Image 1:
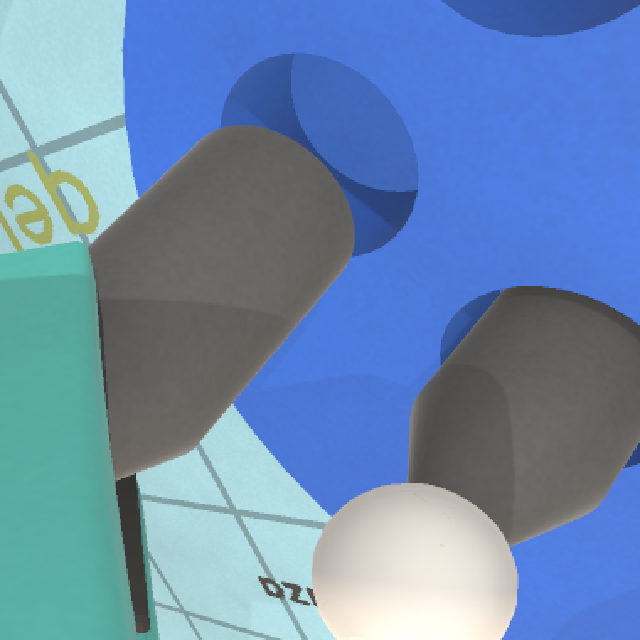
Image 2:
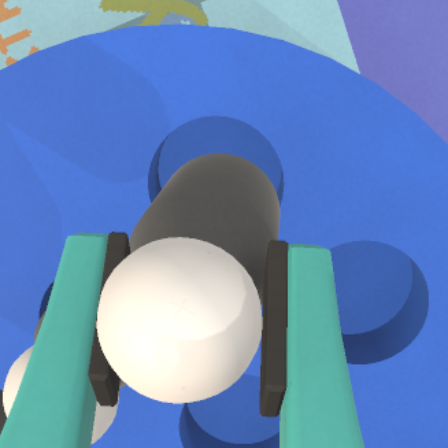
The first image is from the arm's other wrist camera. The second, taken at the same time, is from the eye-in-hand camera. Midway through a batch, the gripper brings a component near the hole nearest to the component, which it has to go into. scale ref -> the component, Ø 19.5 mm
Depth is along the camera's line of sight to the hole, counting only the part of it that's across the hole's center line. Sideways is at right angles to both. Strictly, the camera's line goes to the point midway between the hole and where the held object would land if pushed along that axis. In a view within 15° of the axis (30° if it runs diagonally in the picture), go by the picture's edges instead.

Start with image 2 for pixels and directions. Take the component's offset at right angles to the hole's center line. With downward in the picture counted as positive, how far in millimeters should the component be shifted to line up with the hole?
-2.2 mm

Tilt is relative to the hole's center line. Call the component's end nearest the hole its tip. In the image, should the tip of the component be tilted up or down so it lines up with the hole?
down

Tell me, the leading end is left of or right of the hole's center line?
right

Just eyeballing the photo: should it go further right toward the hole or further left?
It should go further left.
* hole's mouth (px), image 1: (311, 162)
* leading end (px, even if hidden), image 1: (266, 210)
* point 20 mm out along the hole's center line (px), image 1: (203, 260)
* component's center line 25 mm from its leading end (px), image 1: (119, 366)
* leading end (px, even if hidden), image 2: (219, 212)
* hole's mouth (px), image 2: (215, 185)
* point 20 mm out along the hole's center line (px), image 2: (208, 209)
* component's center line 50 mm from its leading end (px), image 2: (172, 338)
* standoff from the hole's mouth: 11.9 mm
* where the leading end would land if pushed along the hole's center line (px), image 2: (222, 197)
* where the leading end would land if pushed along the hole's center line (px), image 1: (329, 153)
